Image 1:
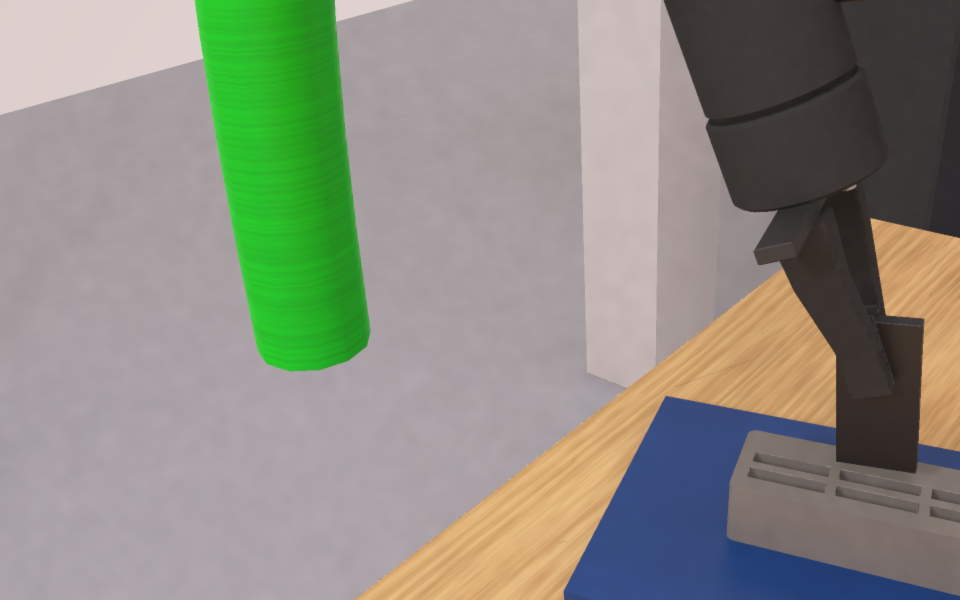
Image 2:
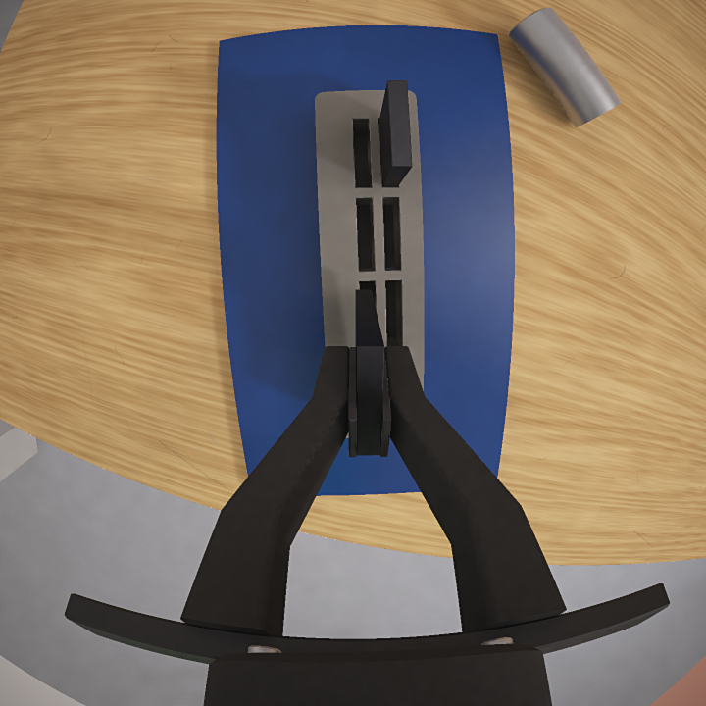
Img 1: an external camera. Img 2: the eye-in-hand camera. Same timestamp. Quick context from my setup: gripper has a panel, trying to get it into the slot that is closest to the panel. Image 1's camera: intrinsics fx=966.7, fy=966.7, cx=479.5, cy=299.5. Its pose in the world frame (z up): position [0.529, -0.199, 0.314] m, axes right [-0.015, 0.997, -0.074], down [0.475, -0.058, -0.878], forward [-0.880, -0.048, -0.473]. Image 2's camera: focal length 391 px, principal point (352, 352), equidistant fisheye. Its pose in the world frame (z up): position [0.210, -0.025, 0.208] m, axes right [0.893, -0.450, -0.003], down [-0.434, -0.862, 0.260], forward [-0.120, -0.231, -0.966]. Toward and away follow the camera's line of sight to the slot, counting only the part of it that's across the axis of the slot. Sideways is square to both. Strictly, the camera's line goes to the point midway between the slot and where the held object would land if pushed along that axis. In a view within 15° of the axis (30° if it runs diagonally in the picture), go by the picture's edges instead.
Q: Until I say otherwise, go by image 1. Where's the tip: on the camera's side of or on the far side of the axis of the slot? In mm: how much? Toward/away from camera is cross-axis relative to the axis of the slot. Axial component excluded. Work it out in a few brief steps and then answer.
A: Tip at (876, 463), slot at (879, 482)
Gap along the axis ≈ 7.6 mm
Pushed straight in, it lands at (874, 477)
Its miss has a component of 3.6 px away from the camera
Scale that way ≈ 1.44 px/mm
Offset = 3.6 / 1.44 = 2.5 mm
=> far side, 2.5 mm
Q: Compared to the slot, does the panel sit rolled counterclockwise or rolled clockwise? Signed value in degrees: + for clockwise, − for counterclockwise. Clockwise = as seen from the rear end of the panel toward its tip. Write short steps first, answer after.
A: Across its tip, its midline runs from (837, 457) to (916, 469)
Matched to the slot, that would run from (837, 458) to (916, 468)
So it's rolled about 2° clockwise
=> +2
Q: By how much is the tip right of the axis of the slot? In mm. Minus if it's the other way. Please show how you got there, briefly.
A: Tip at (876, 463), slot at (879, 482)
Gap along the axis ≈ 7.6 mm
Pushed straight in, it lands at (874, 477)
Its miss has a component of 6.2 px left
Scale that way ≈ 2.57 px/mm
Offset = 6.2 / 2.57 = 2.4 mm
=> -2.4
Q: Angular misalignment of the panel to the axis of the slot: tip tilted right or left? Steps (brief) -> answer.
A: Tip at (876, 463)
50 mm back along its center line: (878, 361)
If it were straight, that would be at (891, 363)
The difference has a component of 12.7 px left
At about 2.72 px/mm, that's 12.7 / 2.72 = 4.7 mm
Its rear end leans asin(4.7 / 50) = 5° that way, so its tip points right
=> right
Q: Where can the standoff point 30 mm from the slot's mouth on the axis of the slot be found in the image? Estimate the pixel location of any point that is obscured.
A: (888, 424)
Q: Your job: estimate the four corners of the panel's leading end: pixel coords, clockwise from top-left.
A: (838, 453), (917, 464), (915, 474), (835, 461)
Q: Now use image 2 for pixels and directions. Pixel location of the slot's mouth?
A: (368, 317)
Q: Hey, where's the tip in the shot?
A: (363, 326)
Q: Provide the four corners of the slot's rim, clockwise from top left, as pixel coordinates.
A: (359, 281), (375, 281), (377, 352), (361, 352)
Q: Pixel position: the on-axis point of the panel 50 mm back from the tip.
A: (367, 374)
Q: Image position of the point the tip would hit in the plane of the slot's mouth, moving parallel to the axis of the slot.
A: (362, 323)
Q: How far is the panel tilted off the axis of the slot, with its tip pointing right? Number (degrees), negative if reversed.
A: 0
